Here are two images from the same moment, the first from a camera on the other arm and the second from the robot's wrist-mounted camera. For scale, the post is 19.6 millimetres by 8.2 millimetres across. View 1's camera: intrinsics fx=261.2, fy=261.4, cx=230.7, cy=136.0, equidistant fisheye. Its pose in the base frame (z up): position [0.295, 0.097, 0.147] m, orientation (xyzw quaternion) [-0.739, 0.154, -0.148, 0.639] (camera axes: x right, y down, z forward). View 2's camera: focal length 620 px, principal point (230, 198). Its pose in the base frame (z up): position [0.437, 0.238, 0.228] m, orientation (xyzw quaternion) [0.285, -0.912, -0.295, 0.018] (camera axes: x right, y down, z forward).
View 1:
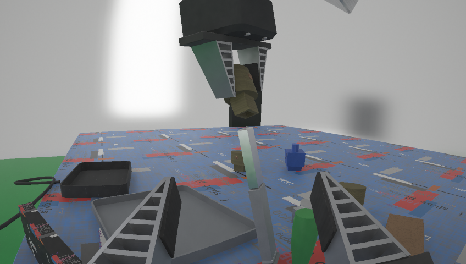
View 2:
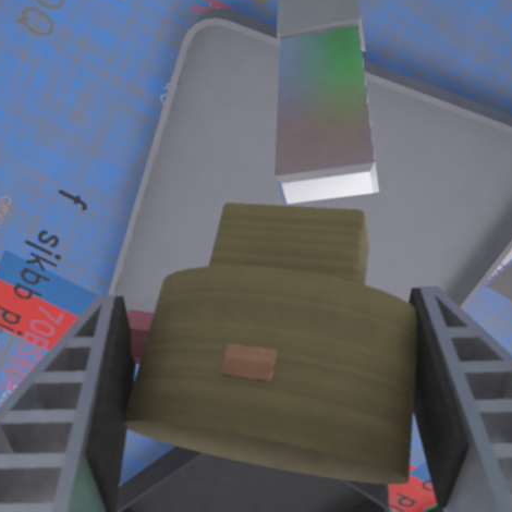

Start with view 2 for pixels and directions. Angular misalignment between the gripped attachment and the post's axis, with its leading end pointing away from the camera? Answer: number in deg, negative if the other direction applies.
-12
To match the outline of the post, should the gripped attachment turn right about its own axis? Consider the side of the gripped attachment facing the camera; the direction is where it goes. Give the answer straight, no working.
no
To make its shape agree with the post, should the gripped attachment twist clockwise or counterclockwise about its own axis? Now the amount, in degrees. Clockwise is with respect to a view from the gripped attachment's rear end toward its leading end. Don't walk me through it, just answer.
2 deg counterclockwise
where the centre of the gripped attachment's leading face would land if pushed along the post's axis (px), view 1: (249, 126)
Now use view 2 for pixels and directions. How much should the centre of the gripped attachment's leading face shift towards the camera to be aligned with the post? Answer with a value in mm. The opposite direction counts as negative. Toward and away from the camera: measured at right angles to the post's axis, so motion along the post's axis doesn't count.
-1.6
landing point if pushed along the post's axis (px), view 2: (297, 183)
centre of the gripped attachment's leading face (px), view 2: (297, 224)
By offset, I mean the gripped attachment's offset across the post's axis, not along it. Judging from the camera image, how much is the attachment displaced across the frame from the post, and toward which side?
5.8 mm toward the left
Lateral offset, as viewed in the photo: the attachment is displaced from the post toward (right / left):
Left
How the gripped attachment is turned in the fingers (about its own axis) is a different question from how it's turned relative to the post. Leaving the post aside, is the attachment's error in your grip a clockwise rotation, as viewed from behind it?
No
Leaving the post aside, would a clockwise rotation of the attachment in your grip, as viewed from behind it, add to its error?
No
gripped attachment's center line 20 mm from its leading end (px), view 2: (279, 327)
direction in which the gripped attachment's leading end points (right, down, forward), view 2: [0.21, -0.85, 0.49]
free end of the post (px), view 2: (327, 188)
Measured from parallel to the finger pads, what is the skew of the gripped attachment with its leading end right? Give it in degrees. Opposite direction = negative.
13
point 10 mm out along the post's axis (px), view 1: (243, 116)
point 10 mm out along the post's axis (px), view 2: (328, 226)
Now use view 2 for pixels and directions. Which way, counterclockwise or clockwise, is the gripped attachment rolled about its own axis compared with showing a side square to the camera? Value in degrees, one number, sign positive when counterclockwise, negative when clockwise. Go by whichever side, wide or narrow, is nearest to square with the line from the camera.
14
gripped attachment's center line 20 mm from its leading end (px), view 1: (240, 93)
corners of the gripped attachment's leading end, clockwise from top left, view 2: (222, 201), (364, 208), (370, 247), (241, 238)
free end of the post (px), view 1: (245, 127)
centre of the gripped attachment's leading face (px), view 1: (247, 114)
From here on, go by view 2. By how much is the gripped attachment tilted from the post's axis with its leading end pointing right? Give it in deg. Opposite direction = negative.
9
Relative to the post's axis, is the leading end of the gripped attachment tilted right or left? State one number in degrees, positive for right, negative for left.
9
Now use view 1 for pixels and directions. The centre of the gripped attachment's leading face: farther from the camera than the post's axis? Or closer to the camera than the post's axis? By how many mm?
4.5 mm farther
